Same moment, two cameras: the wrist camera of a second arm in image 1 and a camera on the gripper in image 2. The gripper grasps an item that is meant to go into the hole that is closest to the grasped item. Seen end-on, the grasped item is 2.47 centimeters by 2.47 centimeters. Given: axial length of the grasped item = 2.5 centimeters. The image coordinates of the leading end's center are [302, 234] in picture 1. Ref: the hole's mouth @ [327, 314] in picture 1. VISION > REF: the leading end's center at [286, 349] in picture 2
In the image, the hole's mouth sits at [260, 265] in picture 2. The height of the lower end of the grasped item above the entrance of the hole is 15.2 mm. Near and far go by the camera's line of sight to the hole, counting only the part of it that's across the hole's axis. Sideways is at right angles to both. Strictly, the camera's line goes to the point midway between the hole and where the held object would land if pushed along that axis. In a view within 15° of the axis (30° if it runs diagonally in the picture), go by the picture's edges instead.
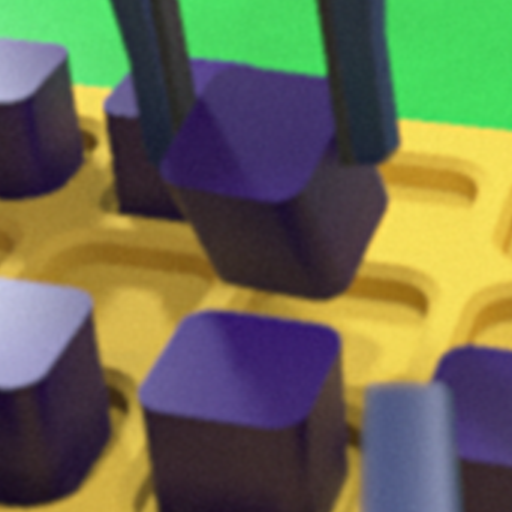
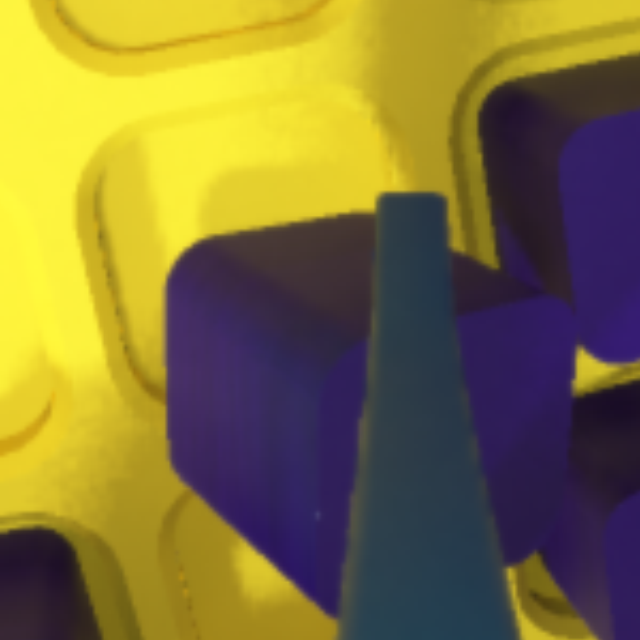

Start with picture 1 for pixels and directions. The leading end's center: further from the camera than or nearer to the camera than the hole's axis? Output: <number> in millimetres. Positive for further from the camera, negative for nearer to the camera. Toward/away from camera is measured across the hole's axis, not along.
1.6

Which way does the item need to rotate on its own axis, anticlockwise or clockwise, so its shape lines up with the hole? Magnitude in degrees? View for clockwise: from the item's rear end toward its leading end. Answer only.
anticlockwise, 10 deg

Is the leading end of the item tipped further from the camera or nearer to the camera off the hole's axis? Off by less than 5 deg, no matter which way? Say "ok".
further

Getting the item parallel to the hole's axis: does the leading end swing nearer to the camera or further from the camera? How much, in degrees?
nearer, 17 deg

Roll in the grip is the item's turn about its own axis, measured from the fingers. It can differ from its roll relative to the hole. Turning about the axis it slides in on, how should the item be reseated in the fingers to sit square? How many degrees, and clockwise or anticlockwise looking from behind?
6 degrees anticlockwise

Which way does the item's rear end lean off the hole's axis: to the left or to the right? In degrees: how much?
left, 13 deg

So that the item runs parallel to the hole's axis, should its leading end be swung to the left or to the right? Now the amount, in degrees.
left, 13 deg

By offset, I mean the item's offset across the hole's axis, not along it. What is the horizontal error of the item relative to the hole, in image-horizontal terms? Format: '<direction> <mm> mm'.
left 3.3 mm

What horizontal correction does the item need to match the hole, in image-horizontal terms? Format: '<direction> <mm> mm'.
right 3.3 mm
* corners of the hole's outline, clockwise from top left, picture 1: [269, 253], [439, 275], [393, 383], [208, 356]
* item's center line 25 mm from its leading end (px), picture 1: [255, 130]
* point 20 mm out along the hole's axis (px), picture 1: [321, 212]
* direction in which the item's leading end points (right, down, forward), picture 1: [0.23, 0.57, 0.79]
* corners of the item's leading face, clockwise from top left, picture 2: [162, 243], [401, 203], [392, 437], [169, 497]
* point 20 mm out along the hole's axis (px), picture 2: [292, 329]
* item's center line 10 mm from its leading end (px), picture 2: [346, 390]
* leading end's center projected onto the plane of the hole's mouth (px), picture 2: [263, 299]
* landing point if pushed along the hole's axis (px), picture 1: [307, 310]
